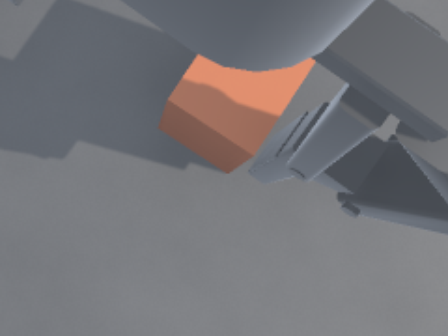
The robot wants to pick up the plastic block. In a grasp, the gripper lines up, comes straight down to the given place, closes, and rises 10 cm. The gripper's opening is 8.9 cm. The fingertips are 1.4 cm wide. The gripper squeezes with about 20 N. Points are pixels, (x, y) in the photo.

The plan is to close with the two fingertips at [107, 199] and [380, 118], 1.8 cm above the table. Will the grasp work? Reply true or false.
false
